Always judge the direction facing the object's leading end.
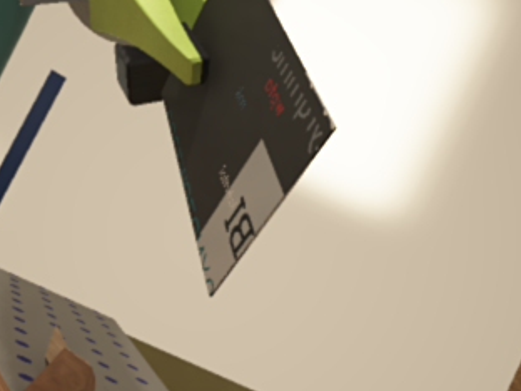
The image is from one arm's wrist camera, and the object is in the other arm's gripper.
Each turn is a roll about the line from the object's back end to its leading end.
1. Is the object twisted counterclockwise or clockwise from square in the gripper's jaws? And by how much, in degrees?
21° clockwise

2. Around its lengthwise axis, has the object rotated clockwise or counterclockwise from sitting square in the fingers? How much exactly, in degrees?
21° clockwise

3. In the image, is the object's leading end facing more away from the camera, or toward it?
Toward
